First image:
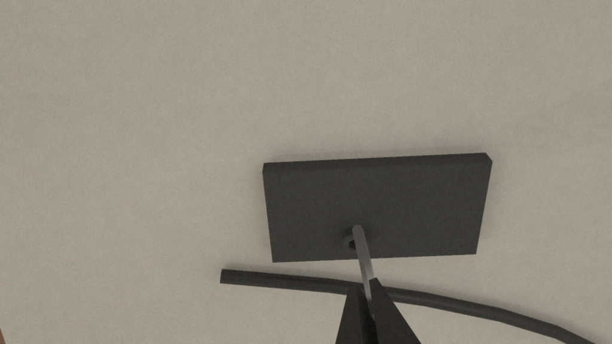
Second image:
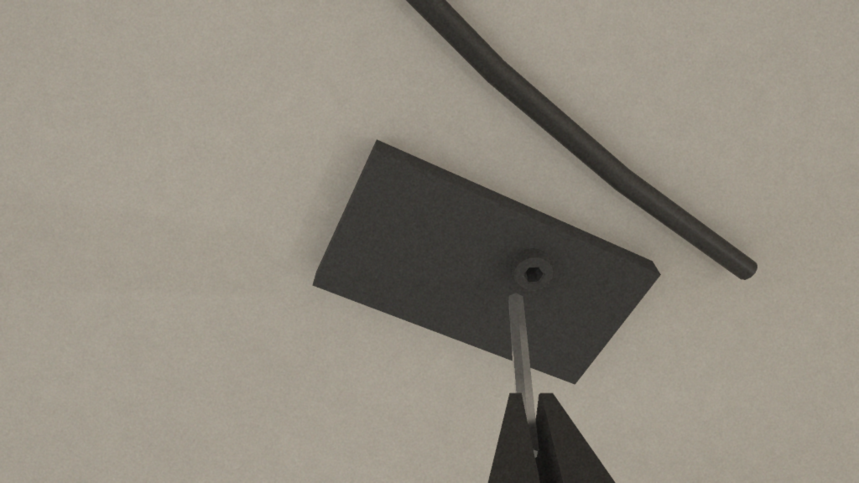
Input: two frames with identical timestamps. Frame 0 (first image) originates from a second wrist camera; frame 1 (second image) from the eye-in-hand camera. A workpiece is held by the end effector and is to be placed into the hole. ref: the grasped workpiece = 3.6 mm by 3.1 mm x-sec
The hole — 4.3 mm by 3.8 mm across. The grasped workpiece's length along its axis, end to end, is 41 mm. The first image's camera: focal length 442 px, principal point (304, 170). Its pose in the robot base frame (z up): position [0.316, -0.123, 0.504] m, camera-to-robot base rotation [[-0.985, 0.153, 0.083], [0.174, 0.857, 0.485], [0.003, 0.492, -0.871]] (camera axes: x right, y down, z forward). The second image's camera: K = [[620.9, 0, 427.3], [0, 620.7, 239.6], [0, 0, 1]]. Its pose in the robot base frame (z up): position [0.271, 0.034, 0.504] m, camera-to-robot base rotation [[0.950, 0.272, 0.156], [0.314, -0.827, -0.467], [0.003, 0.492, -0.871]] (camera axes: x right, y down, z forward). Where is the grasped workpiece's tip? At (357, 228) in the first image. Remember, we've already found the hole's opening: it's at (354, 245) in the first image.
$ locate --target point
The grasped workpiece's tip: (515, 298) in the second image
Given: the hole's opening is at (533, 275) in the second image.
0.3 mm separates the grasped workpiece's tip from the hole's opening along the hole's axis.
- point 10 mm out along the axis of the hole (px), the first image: (358, 265)
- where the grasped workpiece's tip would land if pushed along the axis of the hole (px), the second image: (515, 297)
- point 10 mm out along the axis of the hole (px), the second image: (541, 301)
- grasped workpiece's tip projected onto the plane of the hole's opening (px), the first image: (357, 228)

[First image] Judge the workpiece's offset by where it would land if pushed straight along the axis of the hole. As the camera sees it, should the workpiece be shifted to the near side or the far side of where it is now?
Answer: the far side

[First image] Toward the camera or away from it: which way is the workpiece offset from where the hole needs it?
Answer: Toward

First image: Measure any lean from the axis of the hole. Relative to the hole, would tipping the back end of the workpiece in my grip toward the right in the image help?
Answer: No

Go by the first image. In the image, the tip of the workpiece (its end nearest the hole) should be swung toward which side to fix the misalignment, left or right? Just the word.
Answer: right
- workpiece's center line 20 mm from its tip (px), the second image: (521, 364)

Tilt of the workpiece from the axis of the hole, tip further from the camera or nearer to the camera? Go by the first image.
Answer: further

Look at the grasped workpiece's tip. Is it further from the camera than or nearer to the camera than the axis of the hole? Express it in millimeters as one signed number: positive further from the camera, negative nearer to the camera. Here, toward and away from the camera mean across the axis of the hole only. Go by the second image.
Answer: +4.7

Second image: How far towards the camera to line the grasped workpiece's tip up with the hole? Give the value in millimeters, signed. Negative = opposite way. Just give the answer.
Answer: +4.7
